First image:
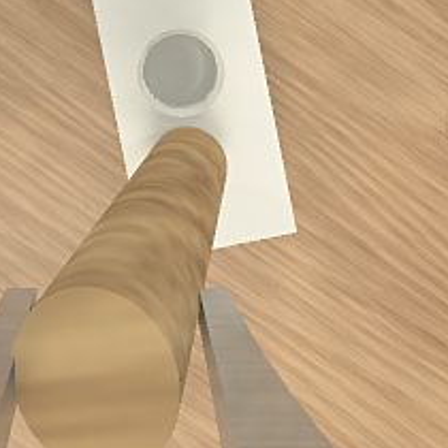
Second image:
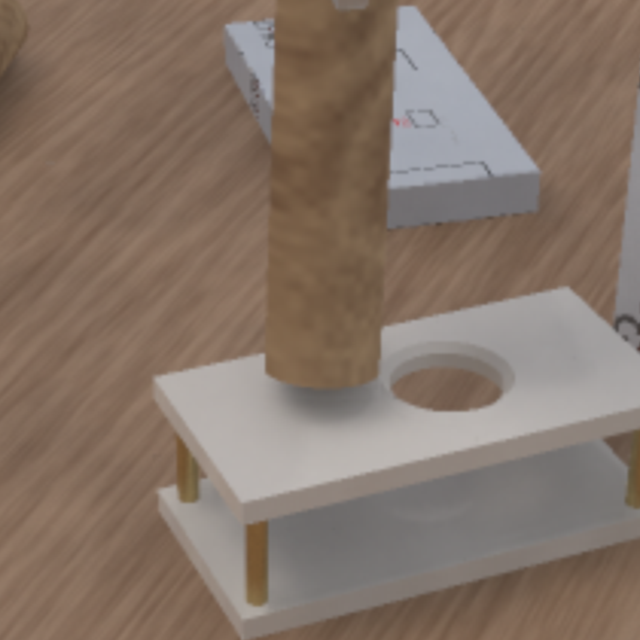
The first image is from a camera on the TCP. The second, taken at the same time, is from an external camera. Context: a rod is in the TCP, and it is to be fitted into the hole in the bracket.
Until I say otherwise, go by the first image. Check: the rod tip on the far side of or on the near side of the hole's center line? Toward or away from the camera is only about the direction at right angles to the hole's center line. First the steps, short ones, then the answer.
The first image: tip at x=188, y=165, hole at x=181, y=72
The second image: tip at x=321, y=370, hole at x=447, y=375
Let g be the gap along the axis, d the offset away from the first image's camera, and s the offset to the right in the first image
s ≈ -7.8 mm
In the first image it looks 27.6 mm out along the axis: 0.22 g + 0.97 d + 0.09 s = 27.6
In the second image it looks -0.2 mm out along the axis: 0.85 g - 0.31 d - 0.43 s = -0.2
Solving: g = 6.0 mm, d = 27.8 mm
Final answer: far side
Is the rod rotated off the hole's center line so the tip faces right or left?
right
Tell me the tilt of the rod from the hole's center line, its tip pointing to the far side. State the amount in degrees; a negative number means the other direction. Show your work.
Tip at x=188, y=165
50 mm back along its center line: x=161, y=225
If it were straight, that would be at x=212, y=245
The difference has a component of 32.0 px to the near side
At about 4.25 px/mm, that's 32.0 / 4.25 = 7.5 mm
Its tail end leans asin(7.5 / 50) = 9° that way, so its tip points to the far side
Final answer: 9
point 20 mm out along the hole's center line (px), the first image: x=187, y=86
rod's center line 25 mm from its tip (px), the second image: x=326, y=257
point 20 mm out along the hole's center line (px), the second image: x=451, y=296
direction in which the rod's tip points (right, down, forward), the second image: [-0.03, 0.93, 0.37]
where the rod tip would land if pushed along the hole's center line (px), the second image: x=321, y=394
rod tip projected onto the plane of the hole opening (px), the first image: x=186, y=158
